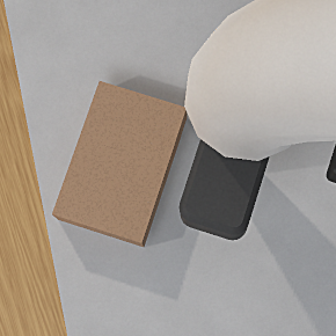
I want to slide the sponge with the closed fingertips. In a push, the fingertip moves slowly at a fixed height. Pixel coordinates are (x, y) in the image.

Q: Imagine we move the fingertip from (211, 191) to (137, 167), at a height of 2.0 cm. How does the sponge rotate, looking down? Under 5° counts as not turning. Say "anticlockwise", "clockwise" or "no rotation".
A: no rotation
